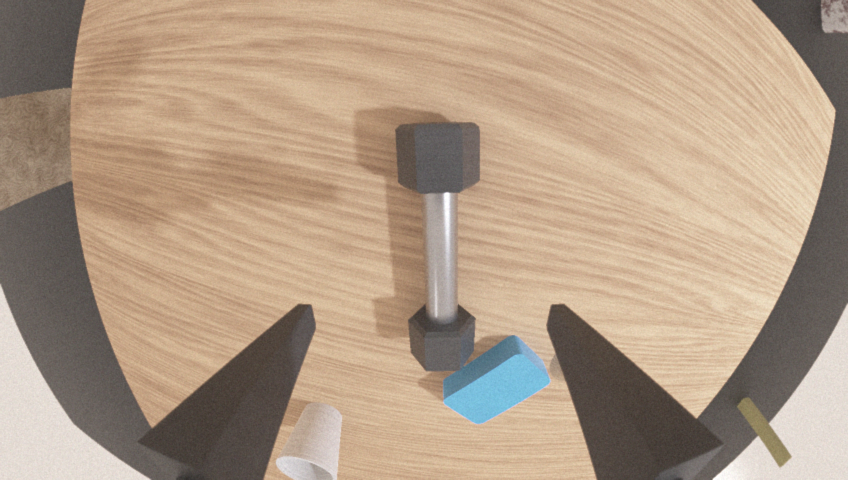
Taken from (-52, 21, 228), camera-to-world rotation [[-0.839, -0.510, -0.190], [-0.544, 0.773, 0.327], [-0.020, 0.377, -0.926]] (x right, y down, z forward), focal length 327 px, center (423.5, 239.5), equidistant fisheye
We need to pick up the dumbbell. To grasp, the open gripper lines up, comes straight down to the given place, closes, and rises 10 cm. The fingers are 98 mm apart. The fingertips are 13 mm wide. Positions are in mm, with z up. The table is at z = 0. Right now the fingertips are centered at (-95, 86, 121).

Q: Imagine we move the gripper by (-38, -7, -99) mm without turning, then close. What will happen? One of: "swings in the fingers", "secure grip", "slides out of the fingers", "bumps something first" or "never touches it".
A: secure grip
